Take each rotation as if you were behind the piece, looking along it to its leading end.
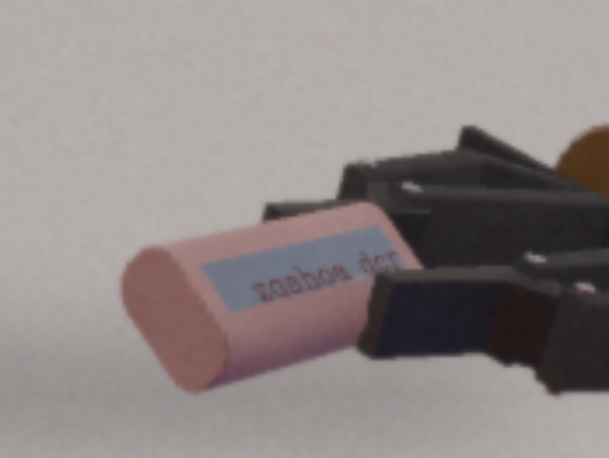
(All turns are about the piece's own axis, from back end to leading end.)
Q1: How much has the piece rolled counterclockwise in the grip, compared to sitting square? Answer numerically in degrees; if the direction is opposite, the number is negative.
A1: 31
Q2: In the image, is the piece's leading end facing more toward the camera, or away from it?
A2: toward
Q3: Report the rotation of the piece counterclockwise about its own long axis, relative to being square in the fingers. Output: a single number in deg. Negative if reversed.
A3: 31
